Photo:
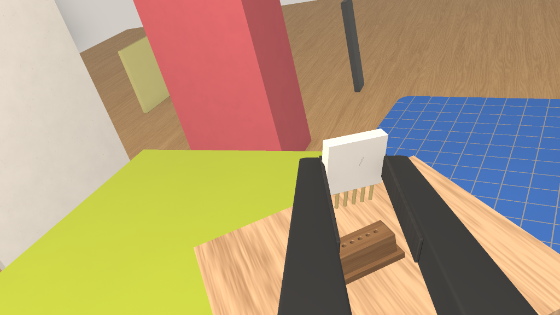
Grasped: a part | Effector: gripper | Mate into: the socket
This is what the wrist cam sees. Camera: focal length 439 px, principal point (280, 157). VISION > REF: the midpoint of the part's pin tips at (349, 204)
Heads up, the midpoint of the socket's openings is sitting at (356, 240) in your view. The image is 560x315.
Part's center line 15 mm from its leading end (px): (352, 170)
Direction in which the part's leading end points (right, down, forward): [0.01, 0.84, 0.54]
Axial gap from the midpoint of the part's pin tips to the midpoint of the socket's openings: 1.7 cm
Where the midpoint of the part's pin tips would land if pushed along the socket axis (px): (356, 239)
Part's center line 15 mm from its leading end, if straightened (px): (342, 170)
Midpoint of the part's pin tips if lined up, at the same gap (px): (349, 204)
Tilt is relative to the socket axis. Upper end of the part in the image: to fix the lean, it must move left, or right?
left
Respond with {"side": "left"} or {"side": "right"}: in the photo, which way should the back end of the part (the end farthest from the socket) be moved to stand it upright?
{"side": "left"}
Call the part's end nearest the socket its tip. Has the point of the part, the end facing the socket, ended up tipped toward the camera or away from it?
Away from it
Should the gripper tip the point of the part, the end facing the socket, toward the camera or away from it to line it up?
Toward the camera
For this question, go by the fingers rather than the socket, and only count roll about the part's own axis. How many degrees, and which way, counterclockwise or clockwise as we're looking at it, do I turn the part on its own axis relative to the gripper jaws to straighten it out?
19 degrees clockwise
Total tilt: 13°
